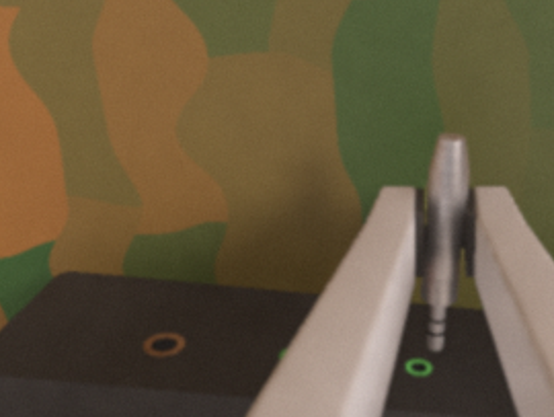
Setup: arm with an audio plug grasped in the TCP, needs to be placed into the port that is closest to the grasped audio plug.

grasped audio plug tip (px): [434, 348]
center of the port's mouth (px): [418, 367]
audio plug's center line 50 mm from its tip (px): [451, 143]
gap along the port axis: 6.1 mm
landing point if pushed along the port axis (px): [432, 369]
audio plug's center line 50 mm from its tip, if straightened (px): [461, 144]
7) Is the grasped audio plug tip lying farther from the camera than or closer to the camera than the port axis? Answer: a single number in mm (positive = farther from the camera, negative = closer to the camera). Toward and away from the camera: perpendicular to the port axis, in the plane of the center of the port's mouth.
-0.1
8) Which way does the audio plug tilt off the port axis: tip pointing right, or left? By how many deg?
right, 2.5°
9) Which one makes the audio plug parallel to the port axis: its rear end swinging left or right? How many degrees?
right, 2.5°
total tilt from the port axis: 2.5°
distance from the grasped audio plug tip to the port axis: 3.2 mm
